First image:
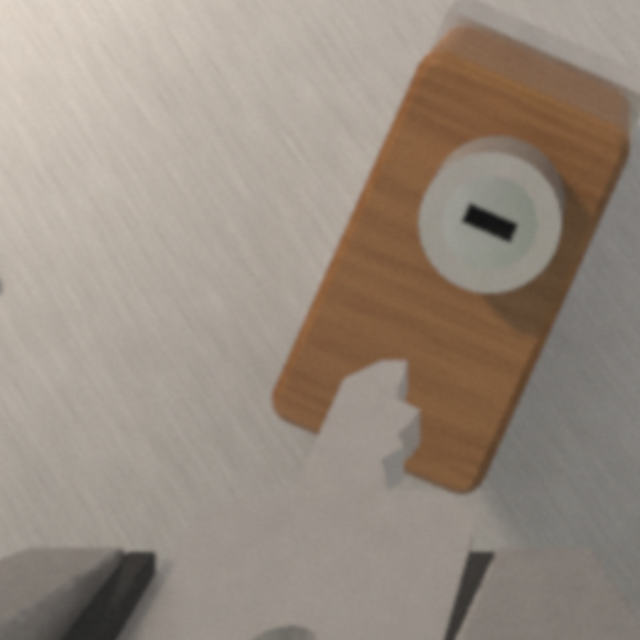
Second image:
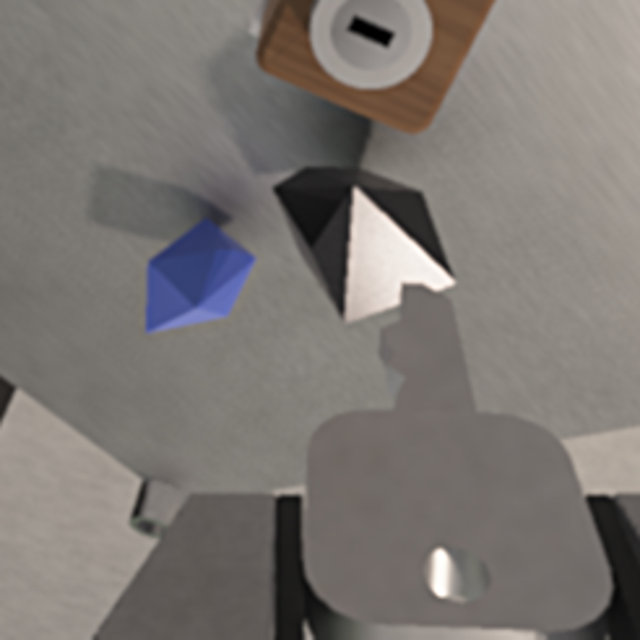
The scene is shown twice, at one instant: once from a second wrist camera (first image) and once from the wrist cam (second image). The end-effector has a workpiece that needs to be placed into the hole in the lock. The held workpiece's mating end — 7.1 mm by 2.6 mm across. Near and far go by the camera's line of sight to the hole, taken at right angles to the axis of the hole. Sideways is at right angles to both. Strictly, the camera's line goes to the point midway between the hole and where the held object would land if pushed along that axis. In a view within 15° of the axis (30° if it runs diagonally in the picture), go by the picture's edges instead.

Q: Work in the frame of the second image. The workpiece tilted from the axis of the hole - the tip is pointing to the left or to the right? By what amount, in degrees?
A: 1° right
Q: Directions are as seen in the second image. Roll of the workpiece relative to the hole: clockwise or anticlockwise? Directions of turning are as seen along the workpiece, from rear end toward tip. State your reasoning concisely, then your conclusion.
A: Across its tip, its midline runs from (399, 293) to (421, 294)
Matched to the hole, that would run from (400, 289) to (420, 298)
So it's rolled about 24° anticlockwise
Answer: Anticlockwise
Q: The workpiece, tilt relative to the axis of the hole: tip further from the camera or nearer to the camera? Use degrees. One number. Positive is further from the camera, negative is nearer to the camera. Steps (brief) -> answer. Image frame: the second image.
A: If it were straight, the workpiece would be seen about 33° from end-on
It's seen about 31° from end-on
Its rear end leans 33 - 31 = 2° nearer to the camera, so its tip points further from the camera
Answer: 2
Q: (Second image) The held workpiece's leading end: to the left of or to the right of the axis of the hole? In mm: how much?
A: 1.5 mm left
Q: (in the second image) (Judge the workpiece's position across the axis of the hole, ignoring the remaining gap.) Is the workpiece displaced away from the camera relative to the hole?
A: Yes
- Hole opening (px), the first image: (489, 222)
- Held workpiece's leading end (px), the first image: (394, 375)
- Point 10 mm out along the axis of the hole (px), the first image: (480, 248)
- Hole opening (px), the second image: (371, 31)
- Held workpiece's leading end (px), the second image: (410, 293)
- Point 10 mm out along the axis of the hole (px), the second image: (375, 50)
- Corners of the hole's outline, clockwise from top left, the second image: (354, 14), (395, 32), (388, 48), (346, 30)
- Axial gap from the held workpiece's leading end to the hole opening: 62.8 mm
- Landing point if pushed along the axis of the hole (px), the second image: (371, 78)
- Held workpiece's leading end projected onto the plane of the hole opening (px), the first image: (488, 165)
